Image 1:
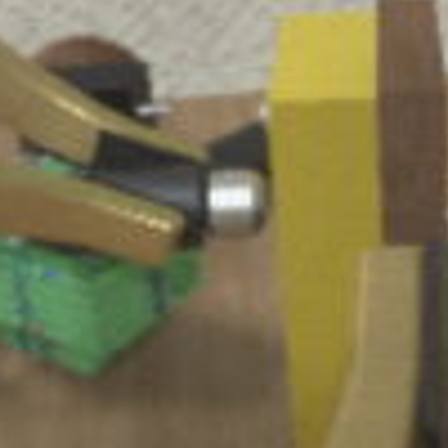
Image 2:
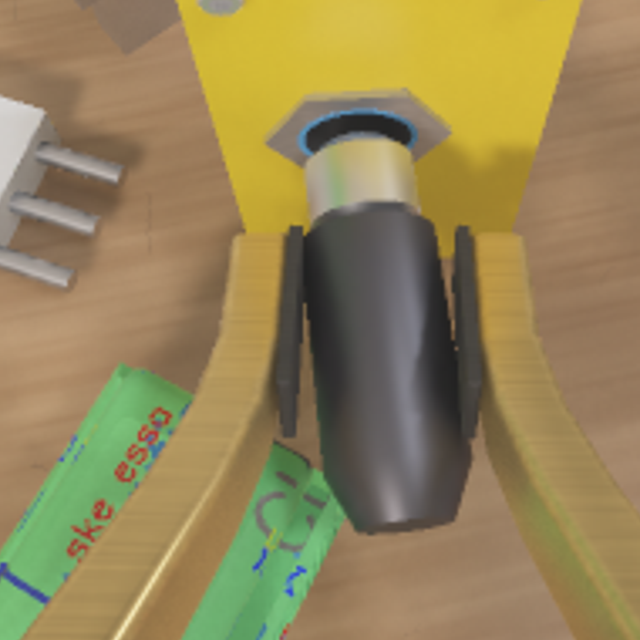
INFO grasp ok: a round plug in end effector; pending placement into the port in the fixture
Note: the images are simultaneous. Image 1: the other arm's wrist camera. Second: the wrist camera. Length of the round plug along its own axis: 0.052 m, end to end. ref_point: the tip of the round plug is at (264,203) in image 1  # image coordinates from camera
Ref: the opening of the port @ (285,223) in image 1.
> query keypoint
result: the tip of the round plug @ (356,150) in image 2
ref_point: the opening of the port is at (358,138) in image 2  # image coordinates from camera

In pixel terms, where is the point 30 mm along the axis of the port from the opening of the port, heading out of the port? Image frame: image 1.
(155,227)
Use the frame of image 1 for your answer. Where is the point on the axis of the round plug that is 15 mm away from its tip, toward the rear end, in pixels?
(198,207)
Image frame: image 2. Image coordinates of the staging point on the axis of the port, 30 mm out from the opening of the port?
(369,330)
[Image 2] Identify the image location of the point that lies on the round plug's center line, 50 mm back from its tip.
(403,506)
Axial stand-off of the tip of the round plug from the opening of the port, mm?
4.5 mm
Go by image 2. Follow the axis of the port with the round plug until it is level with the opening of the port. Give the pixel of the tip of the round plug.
(354,123)
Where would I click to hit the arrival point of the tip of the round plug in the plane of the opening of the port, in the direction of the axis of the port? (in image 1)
(283,202)
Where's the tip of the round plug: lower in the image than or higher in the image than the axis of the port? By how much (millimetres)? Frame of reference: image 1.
higher, 4.7 mm
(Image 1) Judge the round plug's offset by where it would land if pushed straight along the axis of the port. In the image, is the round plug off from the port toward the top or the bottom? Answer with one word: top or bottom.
top
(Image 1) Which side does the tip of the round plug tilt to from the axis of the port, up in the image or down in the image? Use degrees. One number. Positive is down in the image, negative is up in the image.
-2
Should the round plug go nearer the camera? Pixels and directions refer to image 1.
No
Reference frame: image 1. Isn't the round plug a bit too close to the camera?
Yes
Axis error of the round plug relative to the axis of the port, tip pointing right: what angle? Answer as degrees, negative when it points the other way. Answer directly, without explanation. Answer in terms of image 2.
-4
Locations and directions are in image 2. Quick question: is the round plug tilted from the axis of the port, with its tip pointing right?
no
